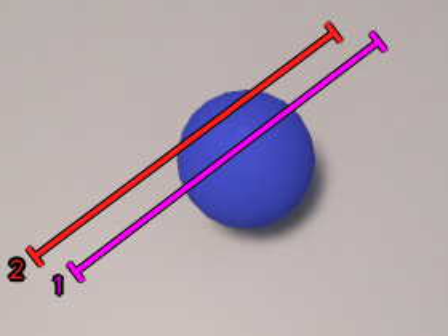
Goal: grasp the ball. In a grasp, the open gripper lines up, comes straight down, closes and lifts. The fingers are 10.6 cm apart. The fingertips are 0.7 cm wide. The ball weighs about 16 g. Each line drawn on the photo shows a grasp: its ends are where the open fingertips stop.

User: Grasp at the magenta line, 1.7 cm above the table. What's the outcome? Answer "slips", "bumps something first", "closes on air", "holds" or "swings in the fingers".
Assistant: holds
